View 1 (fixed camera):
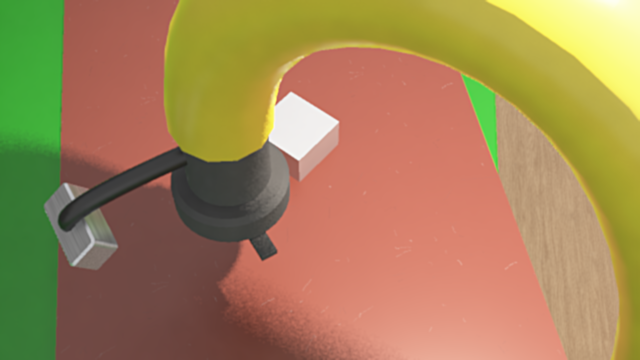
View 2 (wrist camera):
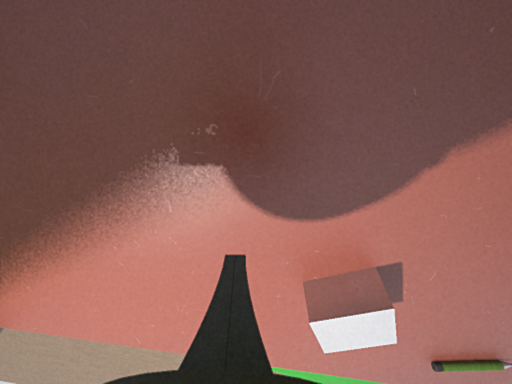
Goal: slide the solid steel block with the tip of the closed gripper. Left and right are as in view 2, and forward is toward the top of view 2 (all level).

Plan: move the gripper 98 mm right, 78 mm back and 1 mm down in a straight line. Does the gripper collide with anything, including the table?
No.
